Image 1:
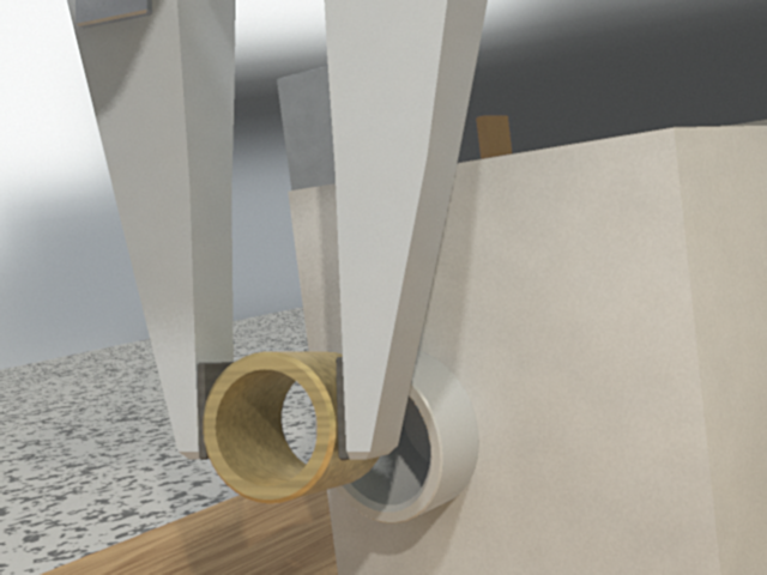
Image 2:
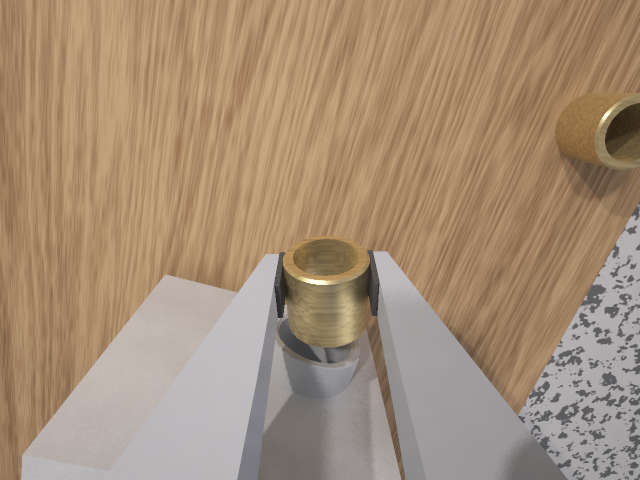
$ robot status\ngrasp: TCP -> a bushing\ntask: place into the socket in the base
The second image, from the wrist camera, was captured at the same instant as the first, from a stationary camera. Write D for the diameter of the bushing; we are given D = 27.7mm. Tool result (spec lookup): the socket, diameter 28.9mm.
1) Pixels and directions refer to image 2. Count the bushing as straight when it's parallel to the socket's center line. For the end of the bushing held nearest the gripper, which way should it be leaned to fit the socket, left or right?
right

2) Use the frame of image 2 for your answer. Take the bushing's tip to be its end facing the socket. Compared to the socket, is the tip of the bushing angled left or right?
Right.

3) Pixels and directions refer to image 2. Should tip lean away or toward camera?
toward

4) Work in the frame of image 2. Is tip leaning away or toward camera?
away

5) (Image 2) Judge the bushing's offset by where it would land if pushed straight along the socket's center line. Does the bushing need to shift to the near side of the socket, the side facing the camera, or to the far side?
far

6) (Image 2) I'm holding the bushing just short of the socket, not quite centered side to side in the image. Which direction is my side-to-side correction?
Leftward.

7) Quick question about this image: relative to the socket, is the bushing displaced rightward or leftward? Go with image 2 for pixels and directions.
It's displaced rightward.
